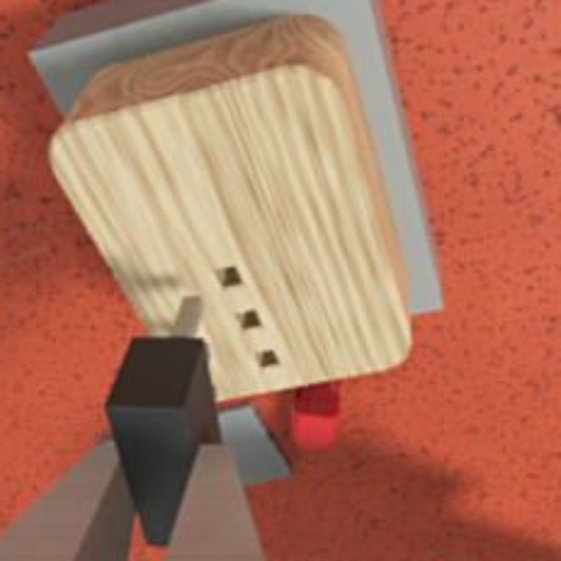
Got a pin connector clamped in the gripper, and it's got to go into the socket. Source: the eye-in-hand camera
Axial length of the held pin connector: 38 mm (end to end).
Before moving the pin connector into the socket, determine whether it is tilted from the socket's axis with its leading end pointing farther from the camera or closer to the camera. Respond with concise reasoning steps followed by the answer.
If it were straight, the pin connector would be seen about 43° from end-on
It's seen about 41° from end-on
Its back end leans 43 - 41 = 2° closer to the camera, so its leading end points farther from the camera
Answer: Farther
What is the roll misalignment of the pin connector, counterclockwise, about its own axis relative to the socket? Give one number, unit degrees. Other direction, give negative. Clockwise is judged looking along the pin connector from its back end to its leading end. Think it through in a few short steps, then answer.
Across its leading end, its midline runs from (193,348) to (210,349)
Matched to the socket, that would run from (194,350) to (209,347)
So it's rolled about 15° clockwise
Answer: -15
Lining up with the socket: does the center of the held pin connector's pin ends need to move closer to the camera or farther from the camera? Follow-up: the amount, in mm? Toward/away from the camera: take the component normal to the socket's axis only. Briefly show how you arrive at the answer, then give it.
Leading end at (201,349), socket at (247,322)
Gap along the axis ≈ 8.9 mm
Pushed straight in, it lands at (208,322)
Its miss has a component of 9.5 px farther from the camera
Scale that way ≈ 3.43 px/mm
Offset = 9.5 / 3.43 = 2.8 mm
Answer: Closer, 2.8 mm
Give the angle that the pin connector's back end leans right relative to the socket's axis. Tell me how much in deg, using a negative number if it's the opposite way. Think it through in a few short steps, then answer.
Leading end at (201,349)
30 mm back along its center line: (172,451)
If it were straight, that would be at (175,455)
The difference has a component of 3.1 px left
At about 5.53 px/mm, that's 3.1 / 5.53 = 0.6 mm
Its back end leans asin(0.6 / 30) = 1° that way, so its leading end points right
Answer: -1
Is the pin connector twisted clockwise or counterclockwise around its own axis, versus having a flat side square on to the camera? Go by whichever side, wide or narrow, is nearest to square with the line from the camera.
Counterclockwise
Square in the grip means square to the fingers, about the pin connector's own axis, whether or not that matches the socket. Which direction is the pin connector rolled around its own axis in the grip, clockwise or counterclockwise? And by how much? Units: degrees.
0 degrees
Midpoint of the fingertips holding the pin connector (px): (170,463)
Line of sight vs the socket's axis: 40 degrees
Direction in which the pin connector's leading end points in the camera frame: [0.02, -0.66, 0.75]
